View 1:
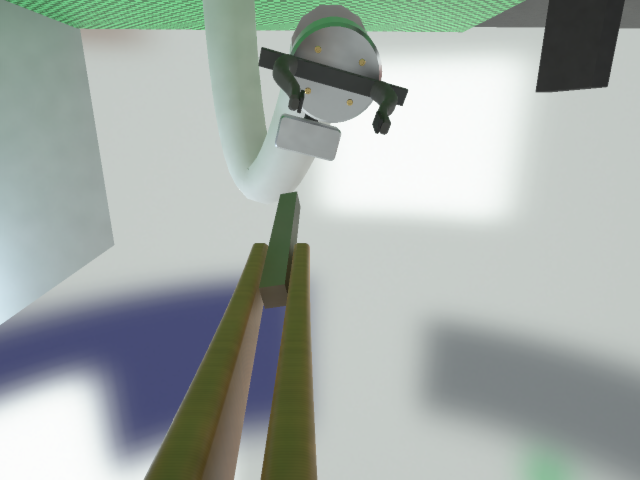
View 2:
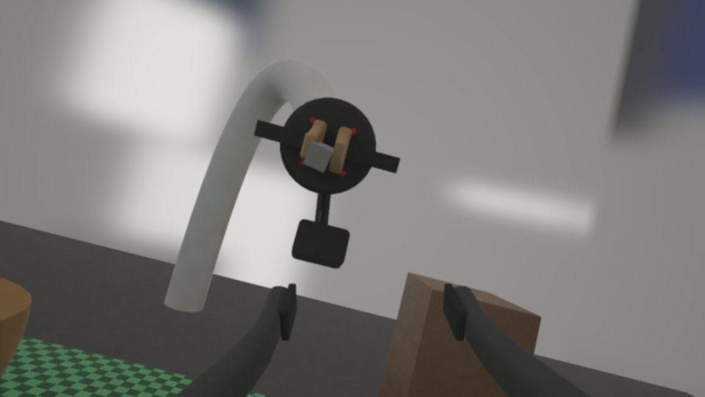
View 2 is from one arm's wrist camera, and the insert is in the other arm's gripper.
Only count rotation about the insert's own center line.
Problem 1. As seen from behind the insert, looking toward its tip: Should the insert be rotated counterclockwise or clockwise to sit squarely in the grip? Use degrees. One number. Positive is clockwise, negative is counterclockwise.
10

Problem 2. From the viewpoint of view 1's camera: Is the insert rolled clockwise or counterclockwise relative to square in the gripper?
counterclockwise

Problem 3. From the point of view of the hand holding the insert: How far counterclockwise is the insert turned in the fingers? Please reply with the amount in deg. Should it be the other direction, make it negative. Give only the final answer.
10
